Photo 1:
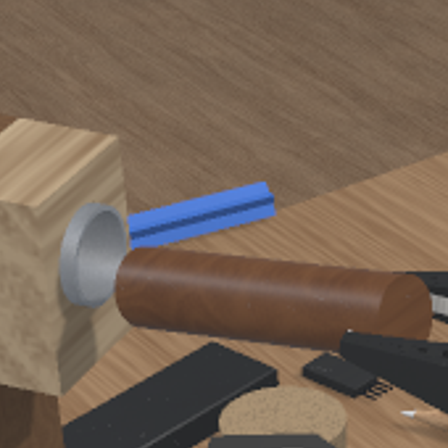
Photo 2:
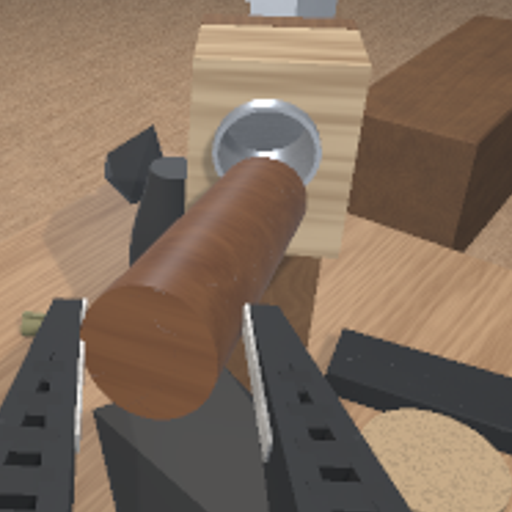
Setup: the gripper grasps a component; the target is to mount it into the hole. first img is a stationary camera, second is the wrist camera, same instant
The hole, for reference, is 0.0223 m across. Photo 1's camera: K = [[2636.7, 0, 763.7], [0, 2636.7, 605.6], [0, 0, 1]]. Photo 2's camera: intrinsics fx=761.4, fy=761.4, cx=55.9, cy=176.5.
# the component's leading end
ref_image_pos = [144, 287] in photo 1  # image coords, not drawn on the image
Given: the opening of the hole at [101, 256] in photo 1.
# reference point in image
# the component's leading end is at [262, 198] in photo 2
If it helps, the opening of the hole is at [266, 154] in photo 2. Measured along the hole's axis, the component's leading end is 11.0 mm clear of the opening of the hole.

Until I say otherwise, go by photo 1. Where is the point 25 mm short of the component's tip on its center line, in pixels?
[222, 296]

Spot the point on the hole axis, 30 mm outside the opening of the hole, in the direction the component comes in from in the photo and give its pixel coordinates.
[214, 279]

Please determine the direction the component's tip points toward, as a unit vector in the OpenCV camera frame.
[-0.86, -0.15, 0.50]

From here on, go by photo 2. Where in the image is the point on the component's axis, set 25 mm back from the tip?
[237, 231]

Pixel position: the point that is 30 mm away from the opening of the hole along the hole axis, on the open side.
[267, 220]

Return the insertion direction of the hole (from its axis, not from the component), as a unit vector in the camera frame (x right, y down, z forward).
[0.23, -0.47, 0.86]

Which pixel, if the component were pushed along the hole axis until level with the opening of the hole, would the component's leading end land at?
[262, 176]

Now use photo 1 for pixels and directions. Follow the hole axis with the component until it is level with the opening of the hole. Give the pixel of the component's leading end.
[102, 278]

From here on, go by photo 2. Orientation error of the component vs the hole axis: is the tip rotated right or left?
Right

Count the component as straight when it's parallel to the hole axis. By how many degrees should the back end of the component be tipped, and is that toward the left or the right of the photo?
11°, toward the right.

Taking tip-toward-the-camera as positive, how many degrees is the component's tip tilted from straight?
-14 degrees

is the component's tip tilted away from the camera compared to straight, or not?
yes

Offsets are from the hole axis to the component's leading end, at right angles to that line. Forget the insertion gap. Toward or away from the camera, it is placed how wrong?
Too far away from the camera

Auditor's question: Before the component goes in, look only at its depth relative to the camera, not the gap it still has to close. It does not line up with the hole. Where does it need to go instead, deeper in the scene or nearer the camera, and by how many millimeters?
Nearer the camera, 5.7 mm

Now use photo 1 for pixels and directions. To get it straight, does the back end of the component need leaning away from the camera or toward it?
Away from the camera

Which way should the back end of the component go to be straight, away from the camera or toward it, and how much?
Away from the camera, 17 degrees.

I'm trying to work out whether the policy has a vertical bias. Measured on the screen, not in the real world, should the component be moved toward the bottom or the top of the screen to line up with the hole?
Top

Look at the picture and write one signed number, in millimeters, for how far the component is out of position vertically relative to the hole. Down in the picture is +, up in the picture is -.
+5.1 mm
